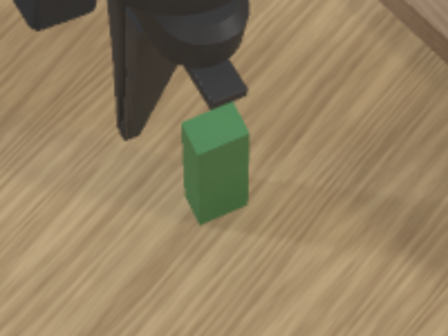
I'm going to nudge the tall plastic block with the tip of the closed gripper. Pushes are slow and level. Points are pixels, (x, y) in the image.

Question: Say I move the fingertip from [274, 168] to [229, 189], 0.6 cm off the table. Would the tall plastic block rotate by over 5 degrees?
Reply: No
